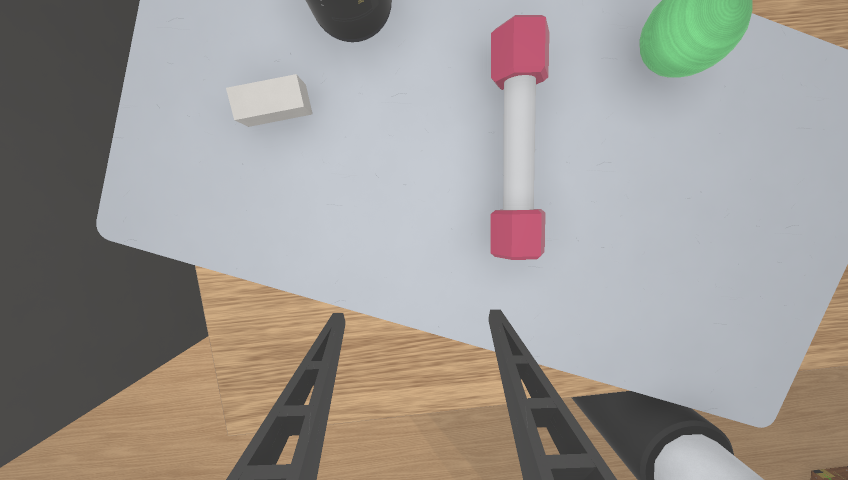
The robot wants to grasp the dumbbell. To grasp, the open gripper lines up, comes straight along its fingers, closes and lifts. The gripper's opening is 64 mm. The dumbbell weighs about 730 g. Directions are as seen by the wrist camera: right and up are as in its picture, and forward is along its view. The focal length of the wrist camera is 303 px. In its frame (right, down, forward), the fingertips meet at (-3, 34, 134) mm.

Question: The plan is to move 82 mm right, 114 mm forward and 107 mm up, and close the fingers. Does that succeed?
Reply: Yes
